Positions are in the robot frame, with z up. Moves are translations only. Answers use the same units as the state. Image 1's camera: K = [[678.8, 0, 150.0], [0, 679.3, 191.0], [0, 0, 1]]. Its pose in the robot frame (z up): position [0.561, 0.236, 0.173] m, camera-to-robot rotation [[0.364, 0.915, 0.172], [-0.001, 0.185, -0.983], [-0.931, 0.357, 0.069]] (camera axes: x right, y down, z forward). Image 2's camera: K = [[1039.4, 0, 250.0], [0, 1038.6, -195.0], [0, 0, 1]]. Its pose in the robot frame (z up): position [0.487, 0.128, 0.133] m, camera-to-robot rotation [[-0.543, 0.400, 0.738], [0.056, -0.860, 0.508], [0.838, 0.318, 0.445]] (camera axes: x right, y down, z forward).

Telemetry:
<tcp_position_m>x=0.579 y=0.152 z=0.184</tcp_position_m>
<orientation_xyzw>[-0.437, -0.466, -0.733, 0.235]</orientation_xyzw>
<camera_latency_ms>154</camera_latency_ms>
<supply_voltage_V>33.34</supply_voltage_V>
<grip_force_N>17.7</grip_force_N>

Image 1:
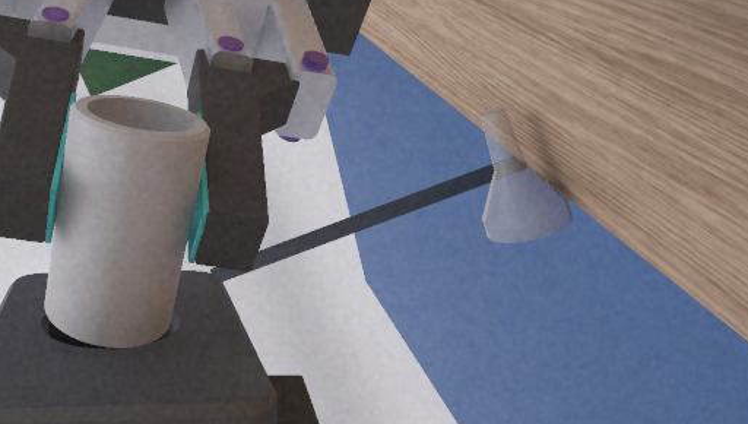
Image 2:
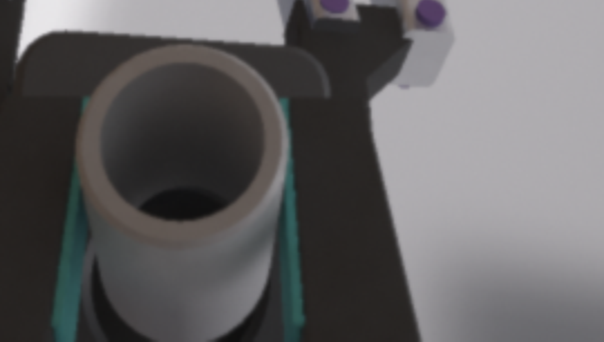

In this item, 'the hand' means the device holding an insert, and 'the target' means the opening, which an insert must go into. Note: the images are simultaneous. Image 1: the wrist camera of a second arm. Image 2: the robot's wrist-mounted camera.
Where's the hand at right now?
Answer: x=0.579 y=0.152 z=0.184
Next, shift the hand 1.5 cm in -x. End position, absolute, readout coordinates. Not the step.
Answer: x=0.564 y=0.152 z=0.184
